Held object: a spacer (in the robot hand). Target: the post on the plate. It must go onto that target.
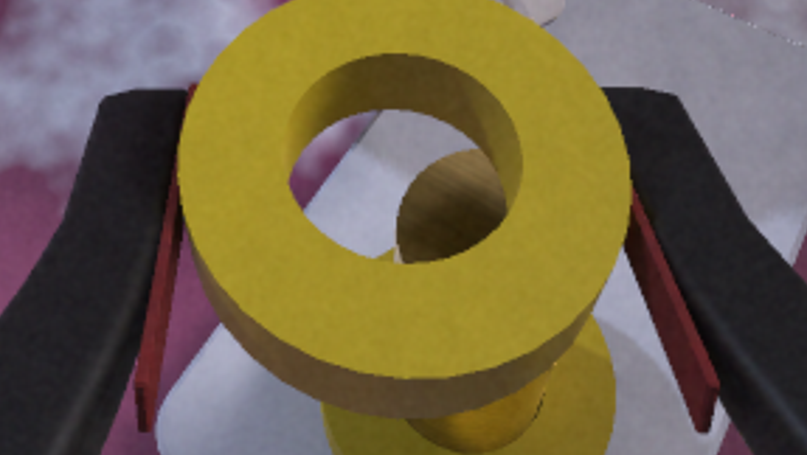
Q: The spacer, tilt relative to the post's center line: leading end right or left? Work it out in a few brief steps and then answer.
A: Leading end at (395, 203)
10 mm back along its center line: (403, 138)
If it were straight, that would be at (399, 138)
The difference has a component of 4.3 px right
At about 13.6 px/mm, that's 4.3 / 13.6 = 0.3 mm
Its tail end leans asin(0.3 / 10) = 2° that way, so its leading end points left
Answer: Left
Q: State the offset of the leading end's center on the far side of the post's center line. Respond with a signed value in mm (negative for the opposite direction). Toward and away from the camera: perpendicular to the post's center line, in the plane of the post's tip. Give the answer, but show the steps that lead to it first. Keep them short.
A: Leading end at (395, 203), post at (493, 232)
Gap along the axis ≈ 11.0 mm
Pushed straight on, it lands at (392, 263)
Its miss has a component of 48.1 px to the near side
Scale that way ≈ 10.33 px/mm
Offset = 48.1 / 10.33 = 4.7 mm
Answer: -4.7
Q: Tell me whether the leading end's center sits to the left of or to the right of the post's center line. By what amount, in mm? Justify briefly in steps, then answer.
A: Leading end at (395, 203), post at (493, 232)
Gap along the axis ≈ 11.0 mm
Pushed straight on, it lands at (392, 263)
Its miss has a component of 96.2 px left
Scale that way ≈ 11.34 px/mm
Offset = 96.2 / 11.34 = 8.5 mm
Answer: Left, 8.5 mm
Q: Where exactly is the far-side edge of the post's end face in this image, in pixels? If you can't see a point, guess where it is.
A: (501, 149)
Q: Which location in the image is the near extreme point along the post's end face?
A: (484, 326)
